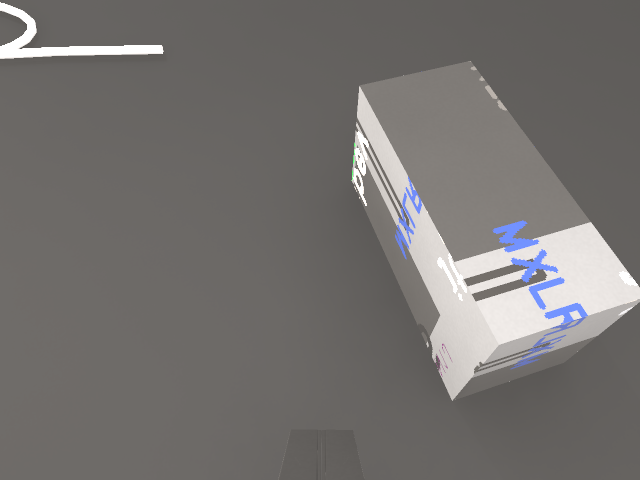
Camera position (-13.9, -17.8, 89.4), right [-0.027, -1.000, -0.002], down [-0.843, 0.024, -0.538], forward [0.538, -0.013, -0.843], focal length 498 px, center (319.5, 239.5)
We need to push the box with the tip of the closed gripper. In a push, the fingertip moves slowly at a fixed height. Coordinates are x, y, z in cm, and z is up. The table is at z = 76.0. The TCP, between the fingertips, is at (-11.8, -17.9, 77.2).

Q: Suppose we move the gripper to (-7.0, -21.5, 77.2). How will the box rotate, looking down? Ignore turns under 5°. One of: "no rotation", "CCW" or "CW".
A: CCW

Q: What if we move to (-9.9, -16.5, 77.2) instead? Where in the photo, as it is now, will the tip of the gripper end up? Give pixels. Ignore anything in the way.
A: (261, 371)
